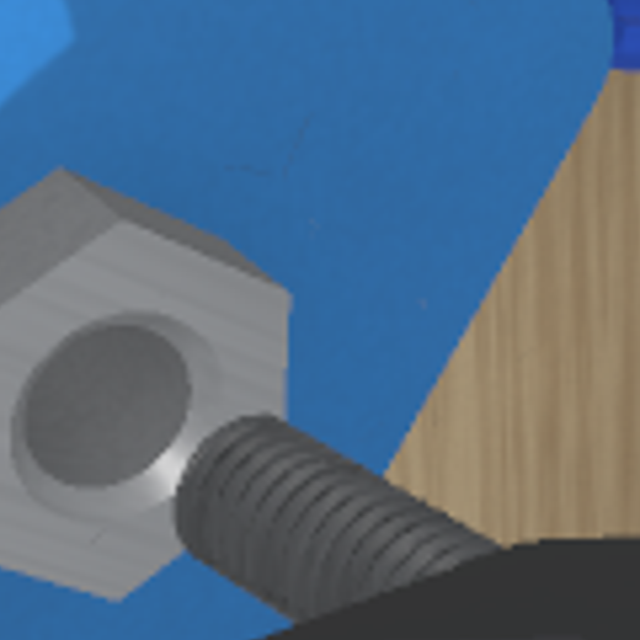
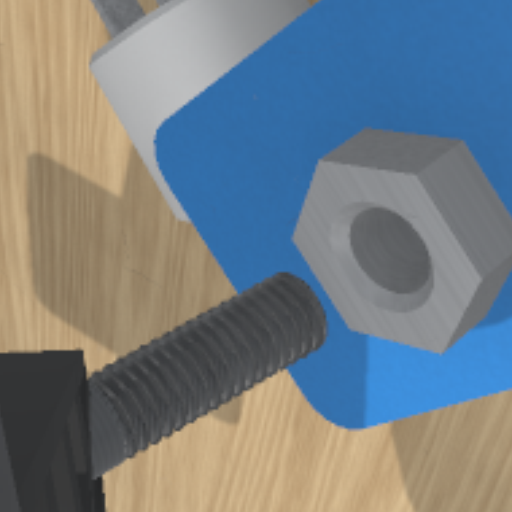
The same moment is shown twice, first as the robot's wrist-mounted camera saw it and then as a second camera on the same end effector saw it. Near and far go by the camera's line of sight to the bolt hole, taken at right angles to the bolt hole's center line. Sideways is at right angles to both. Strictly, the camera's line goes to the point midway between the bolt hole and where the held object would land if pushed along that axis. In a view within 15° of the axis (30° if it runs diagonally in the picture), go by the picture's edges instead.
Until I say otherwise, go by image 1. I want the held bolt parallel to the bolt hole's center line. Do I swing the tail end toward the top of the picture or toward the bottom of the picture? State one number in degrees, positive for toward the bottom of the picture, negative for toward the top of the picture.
8
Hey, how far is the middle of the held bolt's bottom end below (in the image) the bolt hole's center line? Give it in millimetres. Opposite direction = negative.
-1.4
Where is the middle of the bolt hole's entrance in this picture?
(120, 418)
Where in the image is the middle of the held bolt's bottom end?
(238, 488)
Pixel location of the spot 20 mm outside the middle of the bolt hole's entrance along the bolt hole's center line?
(317, 606)
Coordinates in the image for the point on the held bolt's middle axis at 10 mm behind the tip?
(371, 570)
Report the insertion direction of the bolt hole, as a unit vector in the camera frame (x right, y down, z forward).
[-0.61, -0.45, 0.66]
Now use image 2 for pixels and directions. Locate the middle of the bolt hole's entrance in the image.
(380, 257)
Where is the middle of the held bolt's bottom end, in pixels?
(299, 309)
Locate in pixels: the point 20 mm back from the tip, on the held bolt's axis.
(120, 410)
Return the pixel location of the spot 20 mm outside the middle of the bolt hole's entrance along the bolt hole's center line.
(238, 368)
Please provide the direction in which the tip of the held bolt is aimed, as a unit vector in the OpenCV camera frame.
[0.81, -0.43, 0.39]
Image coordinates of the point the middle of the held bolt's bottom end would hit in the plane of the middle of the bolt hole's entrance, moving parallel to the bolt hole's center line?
(368, 256)
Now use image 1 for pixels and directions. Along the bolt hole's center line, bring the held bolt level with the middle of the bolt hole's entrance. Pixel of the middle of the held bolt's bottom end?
(142, 399)
